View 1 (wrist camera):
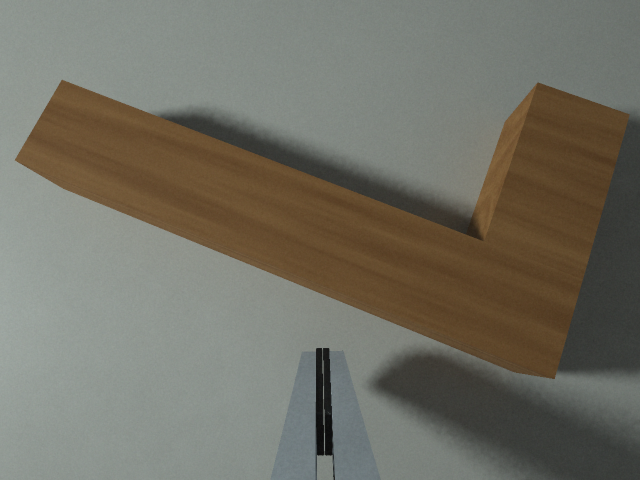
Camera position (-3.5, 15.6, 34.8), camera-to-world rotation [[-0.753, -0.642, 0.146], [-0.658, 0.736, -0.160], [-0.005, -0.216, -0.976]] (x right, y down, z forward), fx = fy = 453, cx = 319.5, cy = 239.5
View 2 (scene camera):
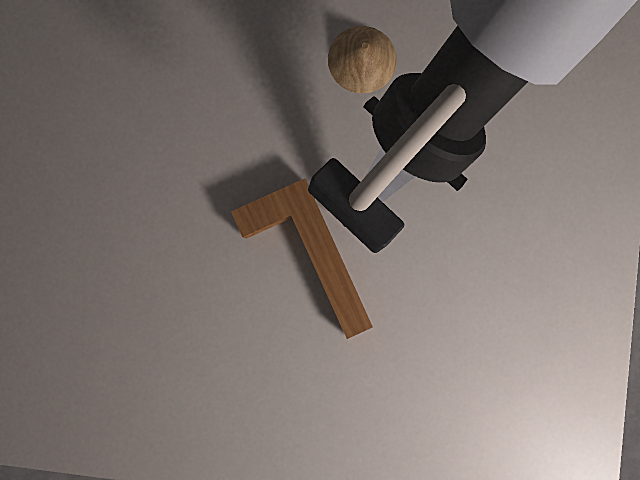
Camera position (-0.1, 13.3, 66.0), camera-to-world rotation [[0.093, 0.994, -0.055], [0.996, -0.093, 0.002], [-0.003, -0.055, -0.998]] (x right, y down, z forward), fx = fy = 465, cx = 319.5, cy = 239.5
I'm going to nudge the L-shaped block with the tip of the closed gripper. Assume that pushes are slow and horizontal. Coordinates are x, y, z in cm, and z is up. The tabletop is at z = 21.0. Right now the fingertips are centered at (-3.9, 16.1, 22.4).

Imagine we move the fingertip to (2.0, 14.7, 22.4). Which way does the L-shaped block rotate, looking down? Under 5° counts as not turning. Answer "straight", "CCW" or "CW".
CW

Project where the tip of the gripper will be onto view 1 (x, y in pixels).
(201, 187)

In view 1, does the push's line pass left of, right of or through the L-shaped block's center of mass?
Left of it

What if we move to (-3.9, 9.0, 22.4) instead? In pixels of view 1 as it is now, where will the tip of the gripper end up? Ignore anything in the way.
(484, 174)

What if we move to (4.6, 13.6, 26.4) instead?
(96, 13)
